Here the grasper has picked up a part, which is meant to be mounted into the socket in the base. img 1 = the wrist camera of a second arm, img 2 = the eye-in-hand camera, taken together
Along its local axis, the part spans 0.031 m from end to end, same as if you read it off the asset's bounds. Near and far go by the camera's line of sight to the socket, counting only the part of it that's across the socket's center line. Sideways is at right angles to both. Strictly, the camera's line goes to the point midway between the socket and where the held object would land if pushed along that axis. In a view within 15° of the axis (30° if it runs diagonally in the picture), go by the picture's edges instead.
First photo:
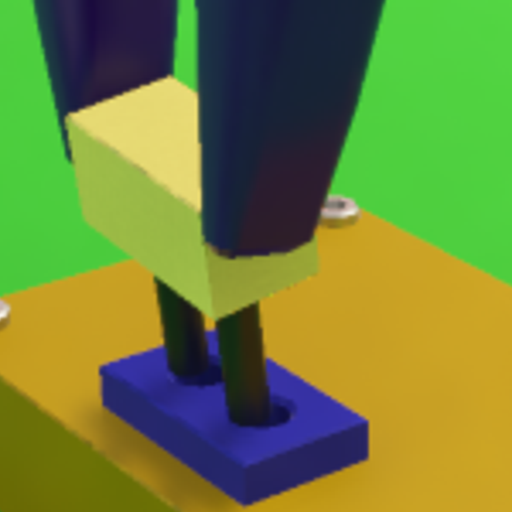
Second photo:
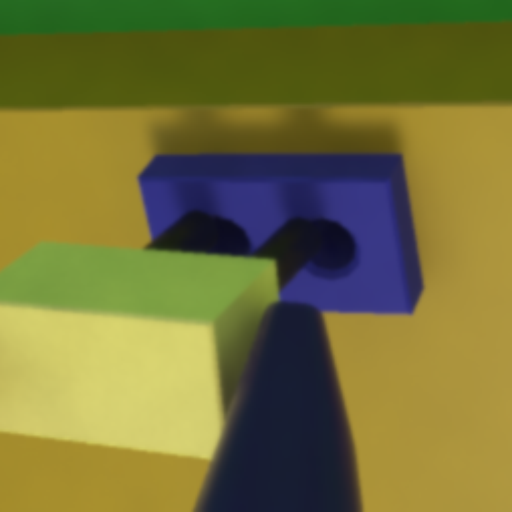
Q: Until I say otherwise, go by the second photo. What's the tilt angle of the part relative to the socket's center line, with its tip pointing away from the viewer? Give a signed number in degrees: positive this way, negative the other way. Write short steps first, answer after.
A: Tip at (249, 234)
30 mm back along its center line: (99, 372)
If it were straight, that would be at (131, 415)
The difference has a component of 16.2 px toward the viewer
At about 8.43 px/mm, that's 16.2 / 8.43 = 1.9 mm
Its rear end leans asin(1.9 / 30) = 4° that way, so its tip points away from the viewer
Answer: 4
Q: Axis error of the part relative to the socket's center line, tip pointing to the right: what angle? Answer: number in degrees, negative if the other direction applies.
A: 9
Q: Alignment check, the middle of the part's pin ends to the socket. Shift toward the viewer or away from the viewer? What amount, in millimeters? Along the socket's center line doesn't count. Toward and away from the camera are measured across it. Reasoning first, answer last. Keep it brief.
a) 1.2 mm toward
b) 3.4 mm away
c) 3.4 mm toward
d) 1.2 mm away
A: The second photo: tip at (249, 234), socket at (272, 247)
The first photo: tip at (218, 388), socket at (231, 390)
Let g be the gap along the axis, d the offset away from the second photo's camera, and s the offset to the right in the second photo
s ≈ -2.8 mm
In the second photo it looks 0.1 mm out along the axis: 0.62 g + 0.78 d + 0.01 s = 0.1
In the first photo it looks 0.2 mm out along the axis: 0.88 g - 0.03 d + 0.47 s = 0.2
Solving: g = 1.7 mm, d = -1.2 mm
Answer: d
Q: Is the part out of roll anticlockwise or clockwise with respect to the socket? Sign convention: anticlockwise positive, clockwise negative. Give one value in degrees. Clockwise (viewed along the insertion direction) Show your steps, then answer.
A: Across its tip, its midline runs from (247, 214) to (251, 253)
Matched to the socket, that would run from (246, 214) to (251, 253)
So it's rolled about 1° clockwise
Answer: -1
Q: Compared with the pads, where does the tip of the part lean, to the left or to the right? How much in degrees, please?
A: Right, 11°
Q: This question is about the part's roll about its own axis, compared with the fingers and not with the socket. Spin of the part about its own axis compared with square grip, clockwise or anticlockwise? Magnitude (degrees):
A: Anticlockwise, 5°
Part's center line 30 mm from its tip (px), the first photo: (186, 150)
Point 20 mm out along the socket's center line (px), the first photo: (224, 225)
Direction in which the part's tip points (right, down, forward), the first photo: [0.02, 0.76, 0.65]
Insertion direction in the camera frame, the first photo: [-0.04, 0.85, 0.52]
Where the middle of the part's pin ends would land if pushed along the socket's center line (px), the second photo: (254, 225)
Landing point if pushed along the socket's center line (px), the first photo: (219, 402)
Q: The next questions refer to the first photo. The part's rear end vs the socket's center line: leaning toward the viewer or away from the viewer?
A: Toward
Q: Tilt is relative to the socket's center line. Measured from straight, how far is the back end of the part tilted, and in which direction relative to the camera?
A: 8°, toward the camera
